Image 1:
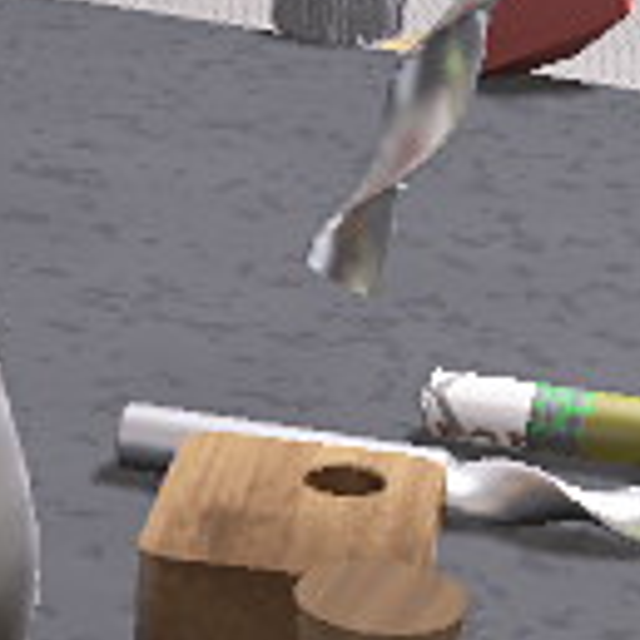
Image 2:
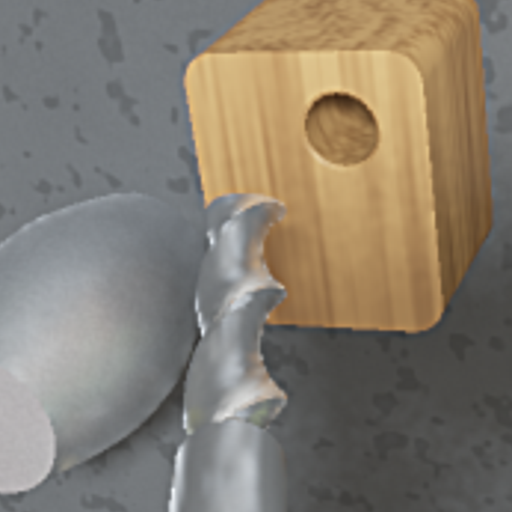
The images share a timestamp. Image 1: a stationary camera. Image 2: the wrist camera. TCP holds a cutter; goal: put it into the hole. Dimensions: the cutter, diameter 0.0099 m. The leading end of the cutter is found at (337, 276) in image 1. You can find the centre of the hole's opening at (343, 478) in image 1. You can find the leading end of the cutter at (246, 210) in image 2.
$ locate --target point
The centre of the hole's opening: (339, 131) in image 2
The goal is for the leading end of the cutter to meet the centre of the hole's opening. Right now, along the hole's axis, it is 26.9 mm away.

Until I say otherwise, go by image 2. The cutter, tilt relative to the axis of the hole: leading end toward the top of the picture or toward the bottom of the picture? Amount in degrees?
down, 5°

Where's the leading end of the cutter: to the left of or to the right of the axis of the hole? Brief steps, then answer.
Leading end at (246, 210), hole at (339, 131)
Gap along the axis ≈ 26.9 mm
Pushed straight in, it lands at (319, 129)
Its miss has a component of 20.7 px to the left
Scale that way ≈ 6.96 px/mm
Offset = 20.7 / 6.96 = 3.0 mm
=> left

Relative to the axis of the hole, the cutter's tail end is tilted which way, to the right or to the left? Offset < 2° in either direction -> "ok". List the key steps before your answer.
Leading end at (246, 210)
50 mm back along its center line: (235, 399)
If it were straight, that would be at (59, 419)
The difference has a component of 167.6 px to the right
At about 9.57 px/mm, that's 167.6 / 9.57 = 17.5 mm
Its tail end leans asin(17.5 / 50) = 20° that way, so its leading end points to the left
=> right
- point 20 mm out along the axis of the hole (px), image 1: (356, 332)
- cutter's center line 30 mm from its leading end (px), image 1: (443, 63)
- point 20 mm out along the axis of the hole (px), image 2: (288, 190)
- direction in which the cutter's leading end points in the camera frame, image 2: [0.00, -0.49, 0.87]
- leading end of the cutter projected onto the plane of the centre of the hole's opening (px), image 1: (321, 475)

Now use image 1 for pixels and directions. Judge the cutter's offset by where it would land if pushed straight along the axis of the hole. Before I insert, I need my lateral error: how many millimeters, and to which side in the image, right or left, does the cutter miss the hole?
2.9 mm, left
